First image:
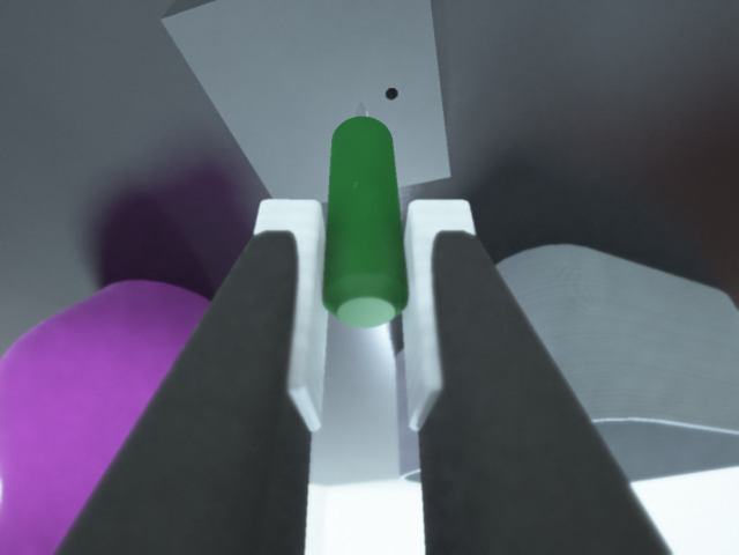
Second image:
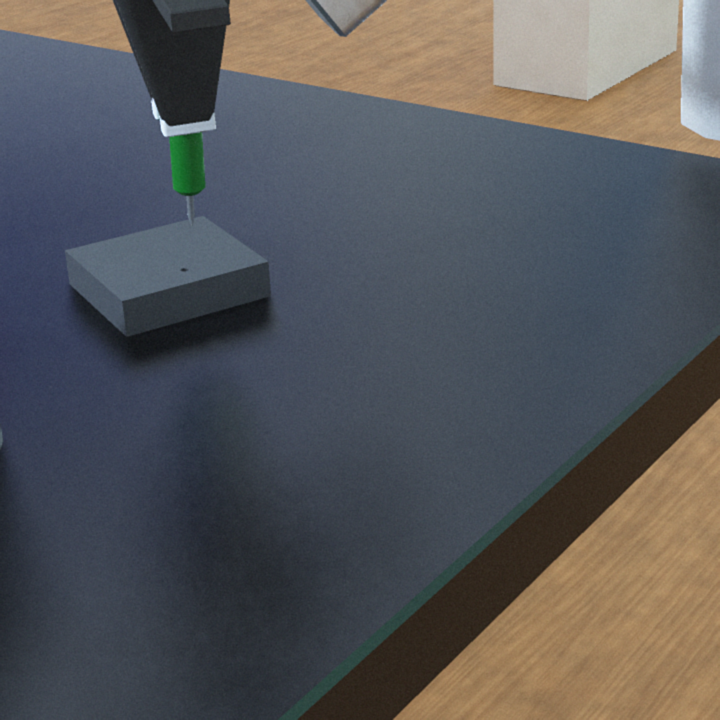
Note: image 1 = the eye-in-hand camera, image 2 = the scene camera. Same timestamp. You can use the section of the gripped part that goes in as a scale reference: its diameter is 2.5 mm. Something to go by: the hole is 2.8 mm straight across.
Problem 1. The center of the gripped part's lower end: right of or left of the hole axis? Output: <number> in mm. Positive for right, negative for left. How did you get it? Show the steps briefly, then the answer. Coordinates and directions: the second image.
Tip at [192, 226], hole at [184, 269]
Gap along the axis ≈ 13.0 mm
Pushed straight in, it lands at [195, 260]
Its miss has a component of 11.9 px right
Scale that way ≈ 2.87 px/mm
Offset = 11.9 / 2.87 = 4.1 mm
Answer: 4.1
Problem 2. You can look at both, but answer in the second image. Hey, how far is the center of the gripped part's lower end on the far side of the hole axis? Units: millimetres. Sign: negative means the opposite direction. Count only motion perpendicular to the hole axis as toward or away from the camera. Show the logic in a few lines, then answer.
The second image: tip at [192, 226], hole at [184, 269]
The first image: tip at [361, 103], hole at [391, 94]
Let g be the gap along the axis, d the offset away from the second image's camera, and s the offset to the right in the second image
s ≈ 4.2 mm
In the second image it looks 14.9 mm out along the axis: 0.92 g + 0.4 d = 14.9
In the first image it looks -6.3 mm across the axis (right is positive): -0.97 d + 0.24 s = -6.3
Solving: g = 12.9 mm, d = 7.5 mm
Answer: 7.5
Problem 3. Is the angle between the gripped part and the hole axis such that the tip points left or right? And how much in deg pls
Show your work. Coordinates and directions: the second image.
Tip at [192, 226]
30 mm back along its center line: [186, 144]
If it were straight, that would be at [183, 144]
The difference has a component of 2.6 px right
At about 2.96 px/mm, that's 2.6 / 2.96 = 0.9 mm
Its tail end leans asin(0.9 / 30) = 2° that way, so its tip points left
Answer: left, 2 degrees
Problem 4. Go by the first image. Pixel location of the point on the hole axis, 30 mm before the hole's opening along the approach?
[397, 178]
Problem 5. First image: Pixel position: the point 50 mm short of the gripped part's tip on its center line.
[366, 311]
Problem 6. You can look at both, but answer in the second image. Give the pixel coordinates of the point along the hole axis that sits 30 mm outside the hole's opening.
[175, 188]
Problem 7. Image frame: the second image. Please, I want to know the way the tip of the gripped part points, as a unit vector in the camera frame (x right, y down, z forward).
[0.01, 0.88, 0.47]
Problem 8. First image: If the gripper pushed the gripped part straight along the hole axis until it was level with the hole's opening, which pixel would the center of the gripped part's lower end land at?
[361, 71]
